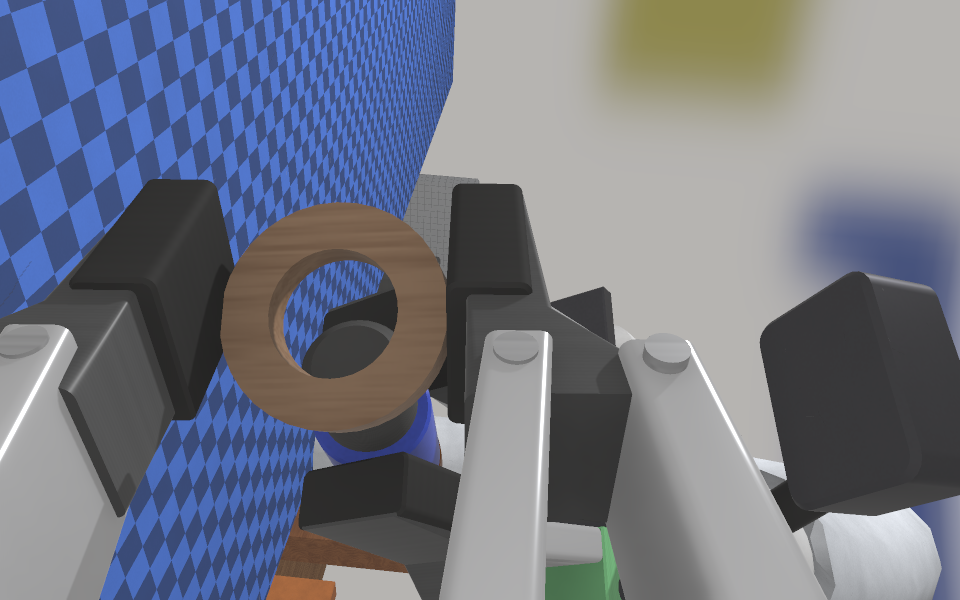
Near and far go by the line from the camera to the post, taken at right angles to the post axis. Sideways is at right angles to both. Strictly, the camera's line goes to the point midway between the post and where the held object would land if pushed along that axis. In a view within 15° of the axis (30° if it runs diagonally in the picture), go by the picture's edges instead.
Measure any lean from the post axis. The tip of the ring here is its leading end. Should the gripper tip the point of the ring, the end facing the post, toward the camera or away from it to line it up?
Toward the camera
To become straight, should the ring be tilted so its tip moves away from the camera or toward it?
It should be tilted so its tip moves toward the camera.
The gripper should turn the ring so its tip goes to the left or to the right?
So the tip goes to the left.
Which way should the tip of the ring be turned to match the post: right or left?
Left
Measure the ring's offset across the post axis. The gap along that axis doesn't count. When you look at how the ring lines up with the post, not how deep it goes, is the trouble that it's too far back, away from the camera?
Yes
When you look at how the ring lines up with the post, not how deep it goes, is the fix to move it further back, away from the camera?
No
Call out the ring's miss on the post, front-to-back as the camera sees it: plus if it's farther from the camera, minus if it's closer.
+4.9 mm
